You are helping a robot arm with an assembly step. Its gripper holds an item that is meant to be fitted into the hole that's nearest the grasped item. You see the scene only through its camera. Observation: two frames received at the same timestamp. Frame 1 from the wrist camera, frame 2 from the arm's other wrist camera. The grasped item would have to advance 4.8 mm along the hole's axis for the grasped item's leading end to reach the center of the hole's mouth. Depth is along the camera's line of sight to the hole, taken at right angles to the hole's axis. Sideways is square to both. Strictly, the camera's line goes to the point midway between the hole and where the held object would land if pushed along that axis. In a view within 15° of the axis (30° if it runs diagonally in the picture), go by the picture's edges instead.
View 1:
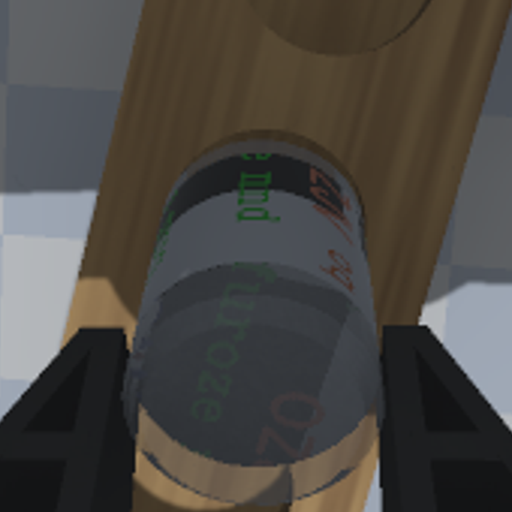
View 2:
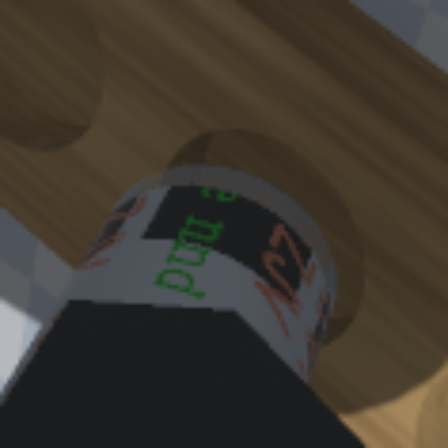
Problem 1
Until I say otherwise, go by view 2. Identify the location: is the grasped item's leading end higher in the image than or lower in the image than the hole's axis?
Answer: Higher
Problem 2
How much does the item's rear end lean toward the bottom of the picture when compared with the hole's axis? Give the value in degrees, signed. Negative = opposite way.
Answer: +17
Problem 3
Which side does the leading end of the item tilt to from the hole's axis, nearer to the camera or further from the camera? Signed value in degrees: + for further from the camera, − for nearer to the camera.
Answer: +10
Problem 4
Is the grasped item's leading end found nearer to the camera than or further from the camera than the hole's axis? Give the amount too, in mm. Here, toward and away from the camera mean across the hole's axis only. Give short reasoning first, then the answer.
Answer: Leading end at [221, 259], hole at [256, 244]
Gap along the axis ≈ 4.8 mm
Pushed straight in, it lands at [246, 241]
Its miss has a component of 6.6 px further from the camera
Scale that way ≈ 6.56 px/mm
Offset = 6.6 / 6.56 = 1.0 mm
So: Further, 1.0 mm
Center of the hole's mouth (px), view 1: [265, 229]
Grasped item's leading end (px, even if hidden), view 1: [262, 225]
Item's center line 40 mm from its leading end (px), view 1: [252, 416]
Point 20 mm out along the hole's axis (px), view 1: [264, 254]
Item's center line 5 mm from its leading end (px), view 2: [209, 285]
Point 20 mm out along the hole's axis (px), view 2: [147, 325]
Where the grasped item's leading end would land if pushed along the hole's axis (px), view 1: [262, 220]
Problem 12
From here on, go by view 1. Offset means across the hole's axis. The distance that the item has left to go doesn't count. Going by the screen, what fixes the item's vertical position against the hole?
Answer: Bring it lower
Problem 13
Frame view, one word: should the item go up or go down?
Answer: down
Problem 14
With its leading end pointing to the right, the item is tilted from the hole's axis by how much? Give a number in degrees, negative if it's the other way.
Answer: +1
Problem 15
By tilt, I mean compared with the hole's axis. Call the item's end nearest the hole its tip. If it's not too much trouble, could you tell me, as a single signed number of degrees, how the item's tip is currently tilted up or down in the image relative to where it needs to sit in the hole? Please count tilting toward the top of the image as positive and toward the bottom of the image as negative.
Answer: +20°
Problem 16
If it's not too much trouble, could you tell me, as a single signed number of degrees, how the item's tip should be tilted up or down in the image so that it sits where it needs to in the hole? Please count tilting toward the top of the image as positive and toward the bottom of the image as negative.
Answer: -20°
